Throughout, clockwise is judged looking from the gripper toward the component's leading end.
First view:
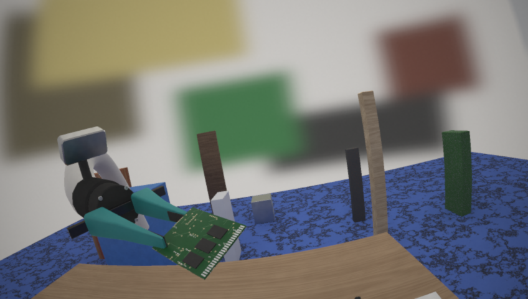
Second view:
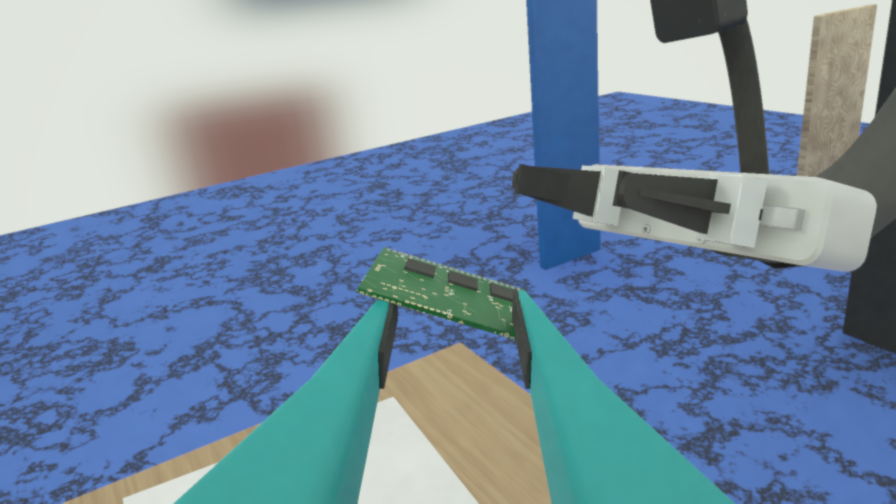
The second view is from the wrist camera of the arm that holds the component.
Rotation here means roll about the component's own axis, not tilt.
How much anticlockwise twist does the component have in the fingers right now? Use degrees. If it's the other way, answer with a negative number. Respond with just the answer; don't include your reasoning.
-17

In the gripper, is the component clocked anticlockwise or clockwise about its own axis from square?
Clockwise
